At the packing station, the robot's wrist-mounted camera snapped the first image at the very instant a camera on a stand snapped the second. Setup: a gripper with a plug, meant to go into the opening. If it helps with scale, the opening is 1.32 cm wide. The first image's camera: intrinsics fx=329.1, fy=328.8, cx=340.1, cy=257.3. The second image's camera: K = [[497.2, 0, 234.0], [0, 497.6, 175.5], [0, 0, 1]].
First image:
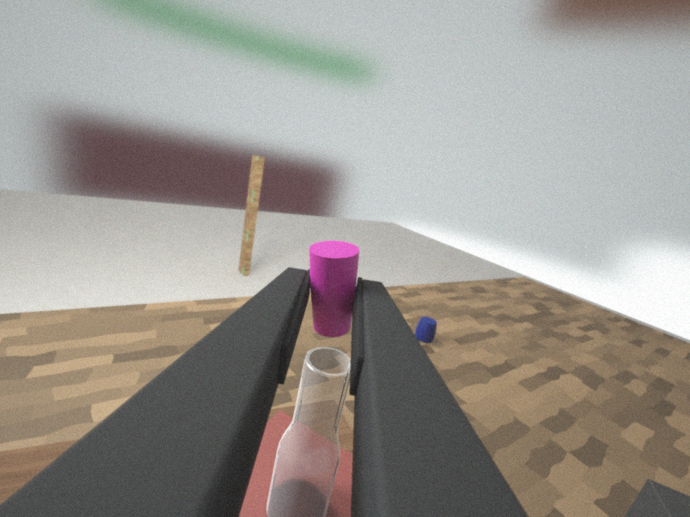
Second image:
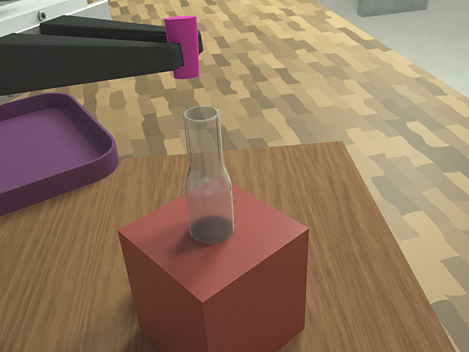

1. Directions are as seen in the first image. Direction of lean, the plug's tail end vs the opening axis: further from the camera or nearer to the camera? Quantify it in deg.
5.9 deg nearer
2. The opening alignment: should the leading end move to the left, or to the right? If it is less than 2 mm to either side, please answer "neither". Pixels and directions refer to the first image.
neither
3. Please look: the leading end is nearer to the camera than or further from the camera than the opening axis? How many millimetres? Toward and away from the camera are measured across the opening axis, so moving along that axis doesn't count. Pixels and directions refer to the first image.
6.4 mm nearer
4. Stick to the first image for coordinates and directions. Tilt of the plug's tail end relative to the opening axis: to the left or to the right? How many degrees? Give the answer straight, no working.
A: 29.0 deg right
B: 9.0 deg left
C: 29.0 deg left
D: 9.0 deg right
B
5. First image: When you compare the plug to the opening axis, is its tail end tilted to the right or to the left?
left
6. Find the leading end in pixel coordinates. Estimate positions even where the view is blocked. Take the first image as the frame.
[332, 326]
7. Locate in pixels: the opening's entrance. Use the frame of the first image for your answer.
[329, 360]
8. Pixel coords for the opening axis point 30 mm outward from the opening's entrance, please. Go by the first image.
[349, 274]
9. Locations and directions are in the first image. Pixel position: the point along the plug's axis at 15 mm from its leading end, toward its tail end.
[333, 279]
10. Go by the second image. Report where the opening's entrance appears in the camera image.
[201, 113]
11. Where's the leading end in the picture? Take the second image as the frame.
[186, 76]
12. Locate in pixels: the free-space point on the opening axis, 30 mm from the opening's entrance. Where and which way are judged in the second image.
[194, 45]
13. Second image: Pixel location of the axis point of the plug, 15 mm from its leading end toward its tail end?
[182, 40]
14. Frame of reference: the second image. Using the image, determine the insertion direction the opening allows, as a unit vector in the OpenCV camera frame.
[0.05, 0.83, 0.55]
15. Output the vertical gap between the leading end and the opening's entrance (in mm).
15.5
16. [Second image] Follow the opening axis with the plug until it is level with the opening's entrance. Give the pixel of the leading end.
[190, 109]
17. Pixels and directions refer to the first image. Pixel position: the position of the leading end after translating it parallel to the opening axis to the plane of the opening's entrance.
[322, 371]
